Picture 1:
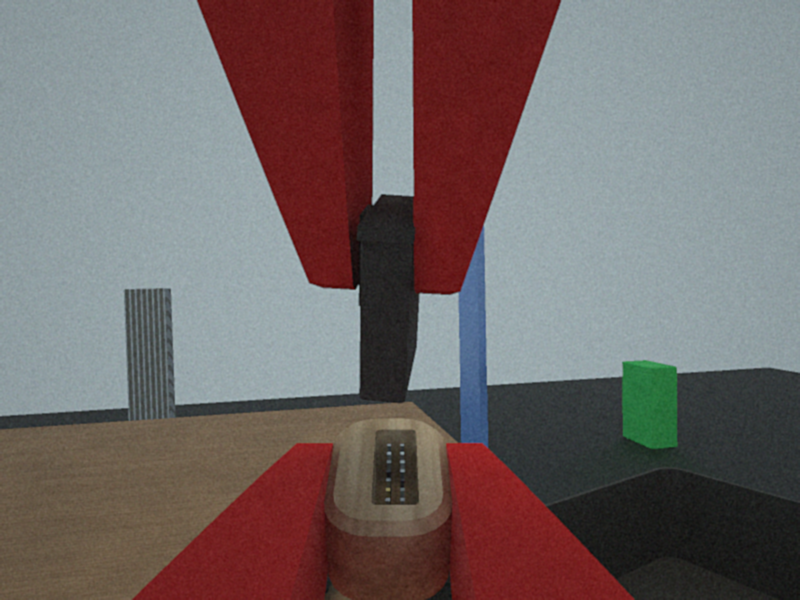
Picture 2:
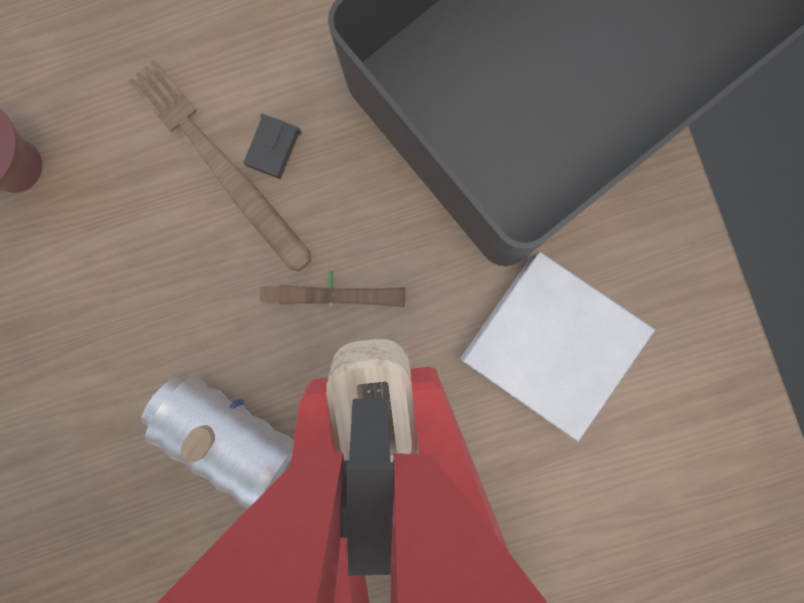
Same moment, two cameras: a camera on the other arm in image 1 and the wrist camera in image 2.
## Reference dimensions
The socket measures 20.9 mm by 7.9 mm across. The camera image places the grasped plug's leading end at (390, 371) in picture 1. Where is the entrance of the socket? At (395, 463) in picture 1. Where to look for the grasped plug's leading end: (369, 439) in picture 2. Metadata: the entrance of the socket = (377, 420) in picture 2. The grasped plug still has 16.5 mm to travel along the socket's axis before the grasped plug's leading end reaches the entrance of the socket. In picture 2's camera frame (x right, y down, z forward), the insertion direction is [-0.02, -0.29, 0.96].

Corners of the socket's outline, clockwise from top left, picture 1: (375, 429), (416, 429), (419, 505), (370, 505)
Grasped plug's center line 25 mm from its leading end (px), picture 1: (395, 233)
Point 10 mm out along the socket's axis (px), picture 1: (395, 416)
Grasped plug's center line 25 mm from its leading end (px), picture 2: (369, 510)
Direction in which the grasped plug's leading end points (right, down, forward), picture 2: [-0.06, -0.29, 0.96]
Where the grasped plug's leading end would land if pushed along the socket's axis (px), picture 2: (371, 405)
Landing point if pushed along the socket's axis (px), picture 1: (390, 448)
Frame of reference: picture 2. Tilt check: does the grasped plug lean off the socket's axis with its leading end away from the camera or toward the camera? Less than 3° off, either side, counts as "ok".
ok
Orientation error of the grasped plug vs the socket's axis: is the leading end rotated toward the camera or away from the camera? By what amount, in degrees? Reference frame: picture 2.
Away, 0.2°
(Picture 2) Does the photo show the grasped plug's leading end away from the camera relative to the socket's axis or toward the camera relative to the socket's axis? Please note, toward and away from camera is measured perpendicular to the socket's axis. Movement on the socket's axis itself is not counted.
Toward
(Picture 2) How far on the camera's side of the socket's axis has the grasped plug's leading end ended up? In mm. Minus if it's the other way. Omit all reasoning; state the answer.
4
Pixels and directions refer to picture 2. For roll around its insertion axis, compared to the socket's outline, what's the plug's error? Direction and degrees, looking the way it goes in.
Clockwise 7.1°
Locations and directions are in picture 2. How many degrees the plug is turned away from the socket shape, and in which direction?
7.1° clockwise
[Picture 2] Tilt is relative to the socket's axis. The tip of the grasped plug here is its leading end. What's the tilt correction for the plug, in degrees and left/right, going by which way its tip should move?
2.1° right
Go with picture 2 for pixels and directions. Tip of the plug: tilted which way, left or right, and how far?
2.1° to the left
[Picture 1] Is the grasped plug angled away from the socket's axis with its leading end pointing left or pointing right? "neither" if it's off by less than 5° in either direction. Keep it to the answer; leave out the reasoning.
neither
